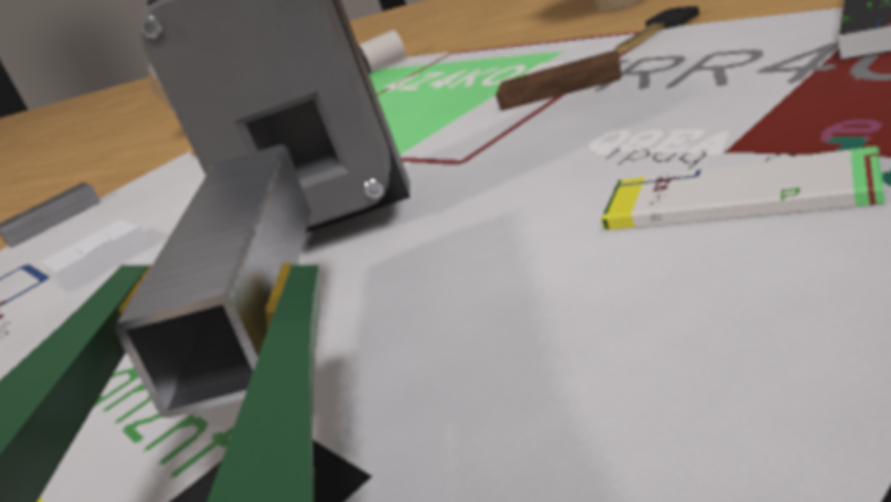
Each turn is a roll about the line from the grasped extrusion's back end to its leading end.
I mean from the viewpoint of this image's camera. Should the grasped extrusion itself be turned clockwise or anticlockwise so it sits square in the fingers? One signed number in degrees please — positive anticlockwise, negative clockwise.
-16

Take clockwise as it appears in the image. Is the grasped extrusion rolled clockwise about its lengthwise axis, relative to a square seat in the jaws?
No

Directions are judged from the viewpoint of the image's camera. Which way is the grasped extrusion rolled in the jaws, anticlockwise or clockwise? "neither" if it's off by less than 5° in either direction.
Anticlockwise

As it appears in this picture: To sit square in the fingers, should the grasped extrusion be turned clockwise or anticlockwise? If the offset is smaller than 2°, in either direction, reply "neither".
Clockwise
